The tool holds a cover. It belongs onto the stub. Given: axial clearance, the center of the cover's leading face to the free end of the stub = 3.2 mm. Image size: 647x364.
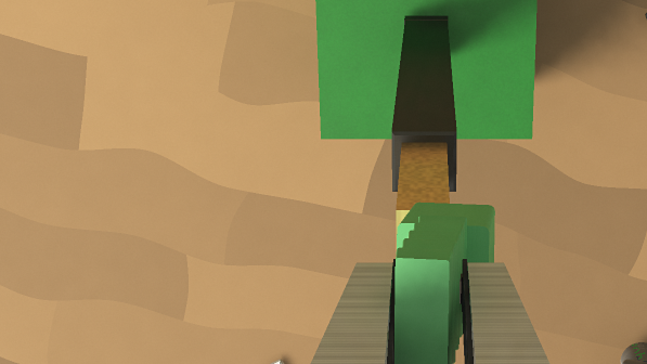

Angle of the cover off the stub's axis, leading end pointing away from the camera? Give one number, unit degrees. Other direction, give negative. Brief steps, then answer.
If it were straight, the cover would be seen about 28° from end-on
It's seen about 14° from end-on
Its rear end leans 28 - 14 = 14° closer to the camera, so its leading end points farther from the camera
So: +14
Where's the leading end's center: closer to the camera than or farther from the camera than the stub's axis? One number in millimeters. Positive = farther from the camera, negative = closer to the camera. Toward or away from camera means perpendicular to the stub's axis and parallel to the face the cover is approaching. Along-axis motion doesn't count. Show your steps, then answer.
Leading end at (453, 244), stub at (423, 234)
Gap along the axis ≈ 3.2 mm
Pushed straight on, it lands at (452, 234)
Its miss has a component of 0.6 px farther from the camera
Scale that way ≈ 5.51 px/mm
Offset = 0.6 / 5.51 = 0.1 mm
So: +0.1
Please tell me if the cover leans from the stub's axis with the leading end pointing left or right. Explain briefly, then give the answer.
Leading end at (453, 244)
30 mm back along its center line: (430, 298)
If it were straight, that would be at (459, 354)
The difference has a component of 28.2 px left
At about 7.83 px/mm, that's 28.2 / 7.83 = 3.6 mm
Its rear end leans asin(3.6 / 30) = 7° that way, so its leading end points right
So: Right
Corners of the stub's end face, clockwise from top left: (395, 210), (450, 210), (449, 258), (396, 258)
